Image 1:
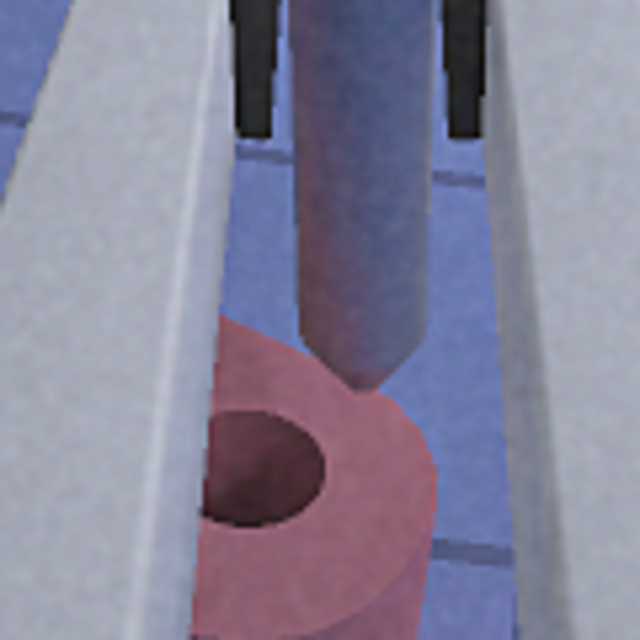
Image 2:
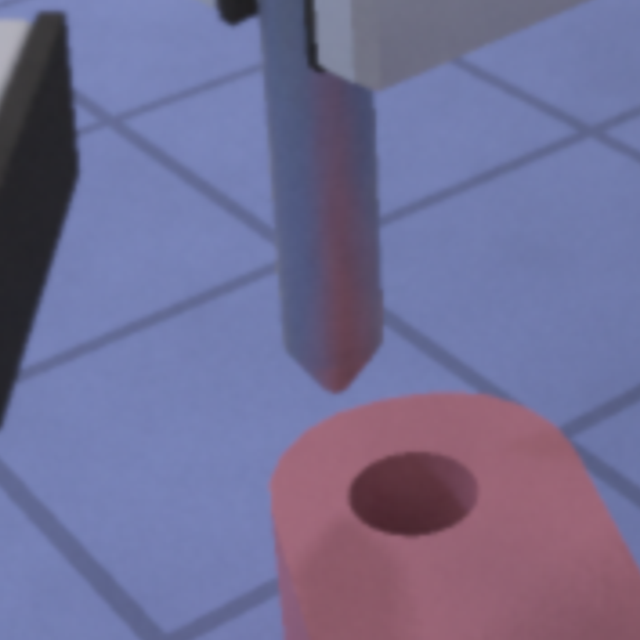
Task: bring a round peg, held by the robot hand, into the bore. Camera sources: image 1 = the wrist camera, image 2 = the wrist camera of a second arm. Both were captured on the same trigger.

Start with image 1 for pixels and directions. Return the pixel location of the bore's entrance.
(246, 467)
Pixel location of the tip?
(363, 380)
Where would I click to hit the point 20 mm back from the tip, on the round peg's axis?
(362, 157)
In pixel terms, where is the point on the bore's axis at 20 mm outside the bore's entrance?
(253, 269)
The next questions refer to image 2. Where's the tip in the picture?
(335, 384)
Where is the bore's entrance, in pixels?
(413, 492)
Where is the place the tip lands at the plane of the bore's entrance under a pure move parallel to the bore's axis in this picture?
(342, 461)
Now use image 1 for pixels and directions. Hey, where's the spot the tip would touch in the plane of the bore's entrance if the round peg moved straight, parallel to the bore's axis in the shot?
(355, 459)
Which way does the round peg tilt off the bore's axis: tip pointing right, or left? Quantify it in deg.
3.9 degrees right
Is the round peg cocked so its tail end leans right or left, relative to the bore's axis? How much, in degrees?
3.9 degrees left
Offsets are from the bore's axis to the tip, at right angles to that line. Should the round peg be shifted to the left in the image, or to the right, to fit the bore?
It should be shifted to the left.
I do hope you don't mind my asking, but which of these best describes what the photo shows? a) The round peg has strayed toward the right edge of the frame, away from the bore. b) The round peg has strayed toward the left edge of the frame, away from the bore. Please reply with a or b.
a
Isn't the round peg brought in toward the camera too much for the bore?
No
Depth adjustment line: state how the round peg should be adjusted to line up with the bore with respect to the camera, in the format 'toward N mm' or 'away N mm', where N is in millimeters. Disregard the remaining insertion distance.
toward 1.5 mm
